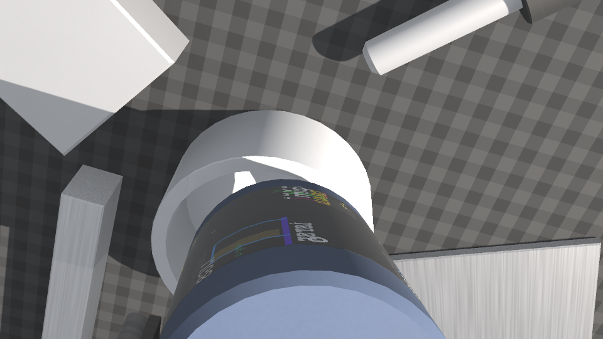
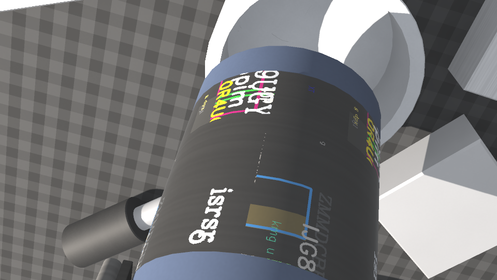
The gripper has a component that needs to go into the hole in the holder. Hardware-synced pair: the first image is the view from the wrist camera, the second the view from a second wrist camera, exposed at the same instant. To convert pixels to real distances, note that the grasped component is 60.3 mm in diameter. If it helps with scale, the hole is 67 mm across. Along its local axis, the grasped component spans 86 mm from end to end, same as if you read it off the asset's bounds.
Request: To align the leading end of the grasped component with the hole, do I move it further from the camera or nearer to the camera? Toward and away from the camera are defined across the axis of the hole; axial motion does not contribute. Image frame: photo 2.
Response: nearer

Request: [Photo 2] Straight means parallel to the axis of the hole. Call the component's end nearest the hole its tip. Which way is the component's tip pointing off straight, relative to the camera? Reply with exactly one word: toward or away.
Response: toward

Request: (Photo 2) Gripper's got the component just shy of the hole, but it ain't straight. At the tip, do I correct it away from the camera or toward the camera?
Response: Away

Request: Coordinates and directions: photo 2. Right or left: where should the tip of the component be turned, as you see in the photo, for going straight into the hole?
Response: left

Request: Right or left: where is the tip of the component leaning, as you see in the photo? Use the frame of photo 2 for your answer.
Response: right
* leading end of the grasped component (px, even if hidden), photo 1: x=283, y=271
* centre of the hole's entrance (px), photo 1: x=262, y=255
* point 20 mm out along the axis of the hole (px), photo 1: x=255, y=294
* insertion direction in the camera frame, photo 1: [0.06, -0.49, 0.87]
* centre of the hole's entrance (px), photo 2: x=313, y=77
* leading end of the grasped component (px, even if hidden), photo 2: x=287, y=114
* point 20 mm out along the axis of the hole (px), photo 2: x=316, y=101
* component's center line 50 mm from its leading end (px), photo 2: x=263, y=246
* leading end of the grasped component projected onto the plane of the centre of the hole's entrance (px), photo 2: x=287, y=93
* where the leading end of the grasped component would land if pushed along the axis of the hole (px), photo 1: x=287, y=240
